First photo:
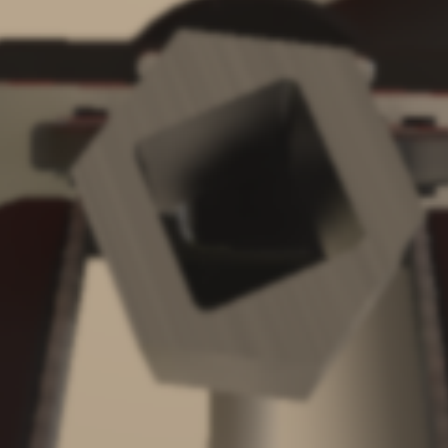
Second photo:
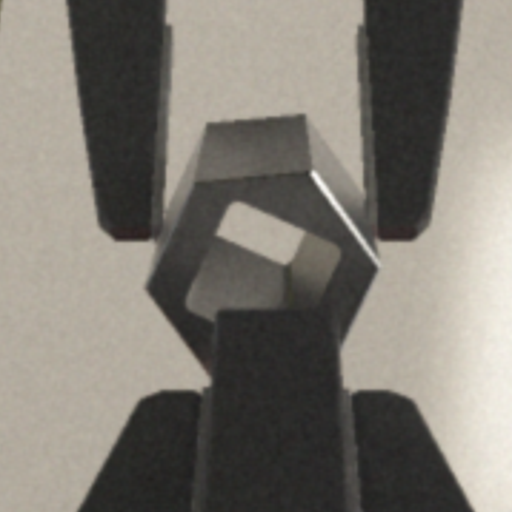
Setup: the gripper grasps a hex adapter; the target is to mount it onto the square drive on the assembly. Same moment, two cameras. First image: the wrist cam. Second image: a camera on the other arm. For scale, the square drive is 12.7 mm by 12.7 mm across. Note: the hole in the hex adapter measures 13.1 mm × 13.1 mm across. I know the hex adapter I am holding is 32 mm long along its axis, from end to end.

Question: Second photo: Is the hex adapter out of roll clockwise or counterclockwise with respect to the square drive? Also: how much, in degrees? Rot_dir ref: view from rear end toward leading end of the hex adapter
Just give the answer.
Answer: 25° counterclockwise

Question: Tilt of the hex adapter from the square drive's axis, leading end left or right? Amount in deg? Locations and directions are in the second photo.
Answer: 0°

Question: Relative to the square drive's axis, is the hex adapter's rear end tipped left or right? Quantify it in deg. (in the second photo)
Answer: 0°

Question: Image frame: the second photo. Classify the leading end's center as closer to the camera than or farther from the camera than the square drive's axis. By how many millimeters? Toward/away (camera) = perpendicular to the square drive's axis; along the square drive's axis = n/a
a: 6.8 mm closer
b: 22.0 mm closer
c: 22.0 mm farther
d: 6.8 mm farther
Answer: a

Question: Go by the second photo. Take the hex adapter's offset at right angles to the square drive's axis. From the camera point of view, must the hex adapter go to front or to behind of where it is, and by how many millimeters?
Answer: To behind, 6.8 mm

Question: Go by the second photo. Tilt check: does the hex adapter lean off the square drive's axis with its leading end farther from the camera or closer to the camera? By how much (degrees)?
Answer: 11° closer

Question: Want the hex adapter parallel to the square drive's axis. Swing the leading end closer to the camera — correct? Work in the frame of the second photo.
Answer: No

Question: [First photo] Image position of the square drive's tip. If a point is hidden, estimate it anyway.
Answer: (264, 177)

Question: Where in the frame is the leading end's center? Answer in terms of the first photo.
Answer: (246, 258)

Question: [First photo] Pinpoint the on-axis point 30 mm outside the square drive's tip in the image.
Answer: (269, 184)

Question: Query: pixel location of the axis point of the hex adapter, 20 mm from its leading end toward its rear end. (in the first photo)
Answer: (247, 220)

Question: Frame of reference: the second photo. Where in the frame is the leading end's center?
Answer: (262, 278)

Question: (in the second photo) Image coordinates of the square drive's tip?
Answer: (276, 361)

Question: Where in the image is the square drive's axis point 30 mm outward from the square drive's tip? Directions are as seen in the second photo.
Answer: (276, 229)

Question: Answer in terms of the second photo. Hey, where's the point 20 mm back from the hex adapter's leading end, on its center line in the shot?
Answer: (263, 227)

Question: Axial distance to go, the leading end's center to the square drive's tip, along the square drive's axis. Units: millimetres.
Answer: 5.4 mm

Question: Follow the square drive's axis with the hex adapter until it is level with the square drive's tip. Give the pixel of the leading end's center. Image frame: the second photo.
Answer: (262, 304)

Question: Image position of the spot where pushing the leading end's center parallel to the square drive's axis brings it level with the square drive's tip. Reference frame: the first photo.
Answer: (246, 254)

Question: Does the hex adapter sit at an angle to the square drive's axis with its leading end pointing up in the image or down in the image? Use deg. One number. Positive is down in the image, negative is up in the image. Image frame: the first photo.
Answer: +11

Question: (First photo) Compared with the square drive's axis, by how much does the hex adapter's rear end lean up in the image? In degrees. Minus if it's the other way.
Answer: +11
